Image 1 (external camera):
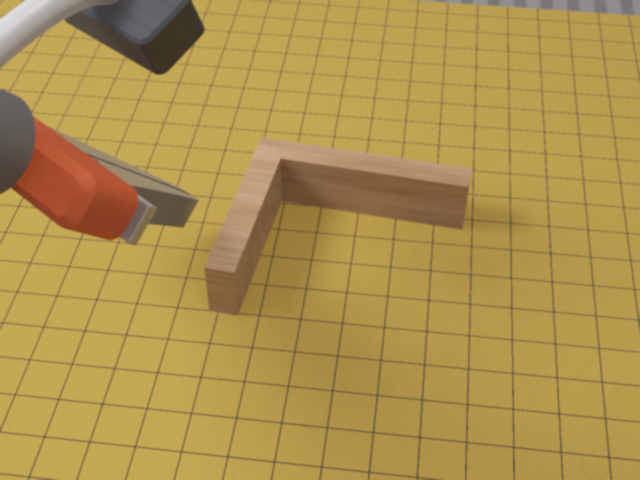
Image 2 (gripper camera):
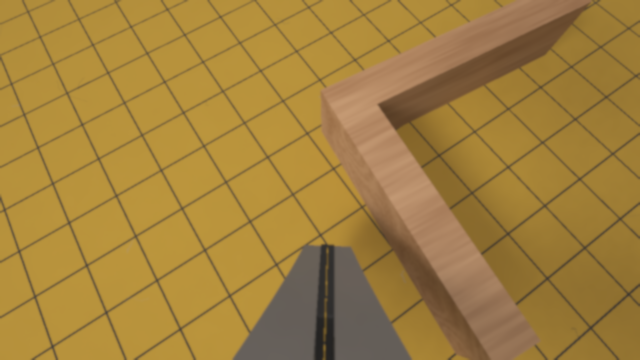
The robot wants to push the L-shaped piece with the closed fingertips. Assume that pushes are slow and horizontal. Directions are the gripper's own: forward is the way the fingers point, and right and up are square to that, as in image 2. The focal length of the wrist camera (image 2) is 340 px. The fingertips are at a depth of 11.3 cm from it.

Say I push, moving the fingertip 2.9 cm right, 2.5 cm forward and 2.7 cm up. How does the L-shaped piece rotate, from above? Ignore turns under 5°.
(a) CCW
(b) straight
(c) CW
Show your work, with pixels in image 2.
The push goes from [327, 264] to [408, 165].
In image 2, it goes mostly up.
The center of mass is at [436, 131]. Projected to the push's height, it's at [441, 123].
The push's line passes through the center of mass.
Pushing up, through the center of mass, slides it with almost no turn.
Answer: b

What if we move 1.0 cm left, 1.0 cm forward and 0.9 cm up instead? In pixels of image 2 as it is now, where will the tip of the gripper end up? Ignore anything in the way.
[298, 225]

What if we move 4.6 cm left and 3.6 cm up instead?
[174, 157]
